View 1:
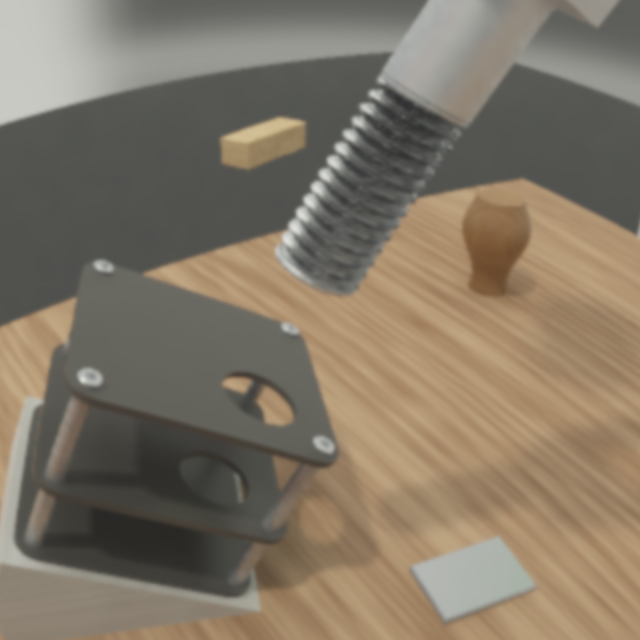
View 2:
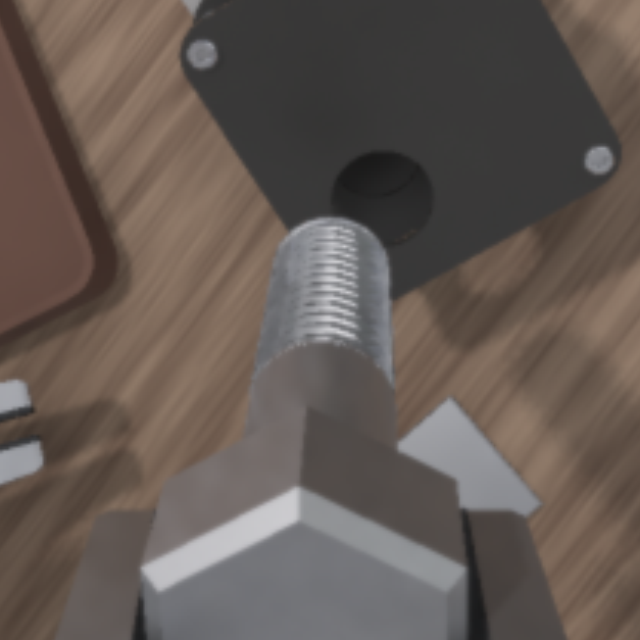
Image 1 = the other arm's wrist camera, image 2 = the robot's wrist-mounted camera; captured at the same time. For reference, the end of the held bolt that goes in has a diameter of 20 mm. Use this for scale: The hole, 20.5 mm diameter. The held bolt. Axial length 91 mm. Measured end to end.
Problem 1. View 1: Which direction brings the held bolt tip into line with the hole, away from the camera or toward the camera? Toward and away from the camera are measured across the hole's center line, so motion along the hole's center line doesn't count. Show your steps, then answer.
View 1: tip at [315, 271], hole at [260, 397]
View 2: tip at [331, 269], hole at [382, 199]
Let g be the gap along the axis, d the offset away from view 1's camera, and s the offset to the right in view 1
s ≈ -4.0 mm
In view 1 it looks 29.2 mm out along the axis: 0.87 g + 0.49 d + 0.01 s = 29.2
In view 2 it looks -10.3 mm across the axis (right is positive): 1.0 d - 0.02 s = -10.3
Solving: g = 39.5 mm, d = -10.4 mm
Answer: away
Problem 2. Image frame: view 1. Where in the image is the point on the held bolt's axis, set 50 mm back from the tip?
[443, 72]
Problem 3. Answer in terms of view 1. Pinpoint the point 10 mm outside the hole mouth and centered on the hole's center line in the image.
[278, 366]
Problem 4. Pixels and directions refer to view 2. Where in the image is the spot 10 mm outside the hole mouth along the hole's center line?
[385, 218]
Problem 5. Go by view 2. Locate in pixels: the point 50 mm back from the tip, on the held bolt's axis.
[320, 431]
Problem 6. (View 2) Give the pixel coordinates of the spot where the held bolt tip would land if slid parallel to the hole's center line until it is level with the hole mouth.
[328, 188]
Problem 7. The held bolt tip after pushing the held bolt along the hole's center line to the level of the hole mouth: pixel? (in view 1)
[235, 407]
